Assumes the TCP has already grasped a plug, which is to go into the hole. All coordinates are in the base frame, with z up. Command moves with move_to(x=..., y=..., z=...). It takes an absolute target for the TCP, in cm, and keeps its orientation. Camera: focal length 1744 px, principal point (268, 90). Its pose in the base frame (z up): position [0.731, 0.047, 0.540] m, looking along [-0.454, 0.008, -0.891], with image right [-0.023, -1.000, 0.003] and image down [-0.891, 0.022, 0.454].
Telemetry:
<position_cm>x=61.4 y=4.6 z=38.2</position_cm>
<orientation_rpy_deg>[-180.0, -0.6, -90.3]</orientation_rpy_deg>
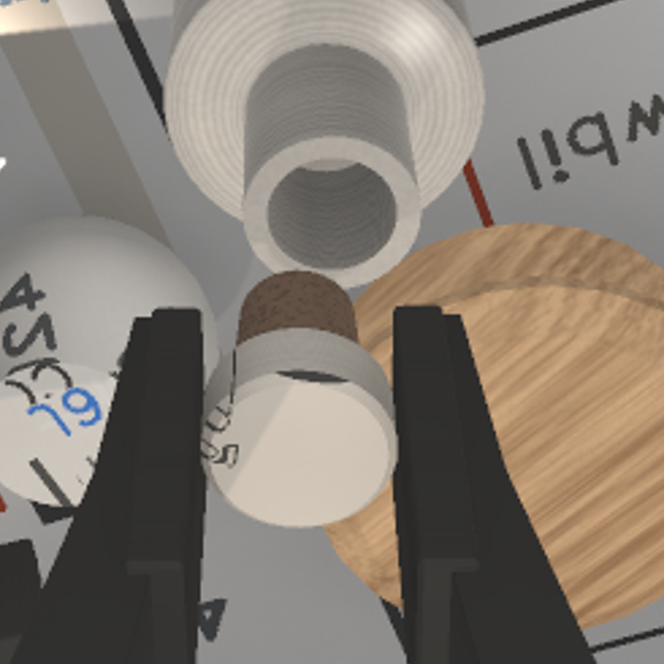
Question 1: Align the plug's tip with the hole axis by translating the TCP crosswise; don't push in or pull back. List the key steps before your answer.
Now at x=61.4 y=4.6 z=38.2
Move by x=0.9 y=-0.4 z=0.0
x: 61.4 + 0.9 = 62.3
y: 4.6 - 0.4 = 4.2
z: 38.2 + 0.0 = 38.2
Answer: move_to(x=62.3, y=4.2, z=38.2)

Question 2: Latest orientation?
[-180.0, -0.6, -90.3]

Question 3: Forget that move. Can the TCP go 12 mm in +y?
move_to(x=61.4, y=5.8, z=38.2)
